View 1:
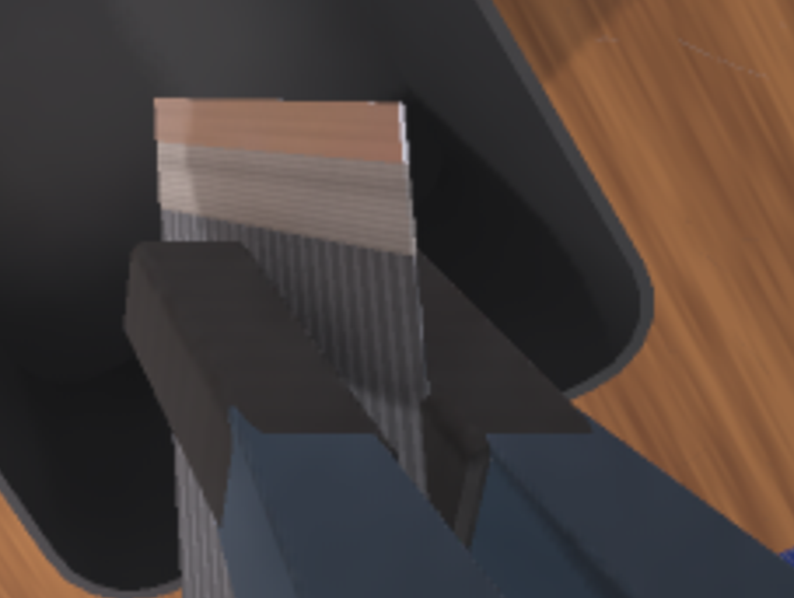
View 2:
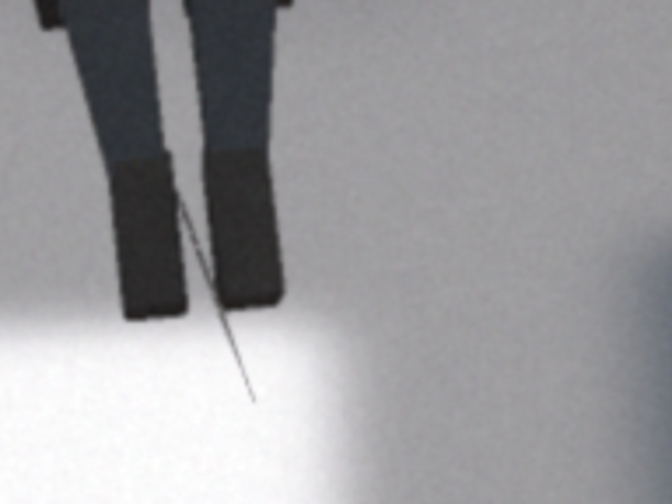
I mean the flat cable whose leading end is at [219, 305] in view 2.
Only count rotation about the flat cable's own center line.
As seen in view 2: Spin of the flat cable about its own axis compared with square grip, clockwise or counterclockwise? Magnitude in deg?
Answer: 15° counterclockwise

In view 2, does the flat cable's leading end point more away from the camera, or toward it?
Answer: toward

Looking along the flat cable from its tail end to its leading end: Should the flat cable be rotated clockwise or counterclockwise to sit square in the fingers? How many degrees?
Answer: 15° counterclockwise

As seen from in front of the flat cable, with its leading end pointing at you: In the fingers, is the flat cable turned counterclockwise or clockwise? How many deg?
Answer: 15° counterclockwise

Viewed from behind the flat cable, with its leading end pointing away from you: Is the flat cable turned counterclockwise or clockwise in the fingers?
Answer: clockwise
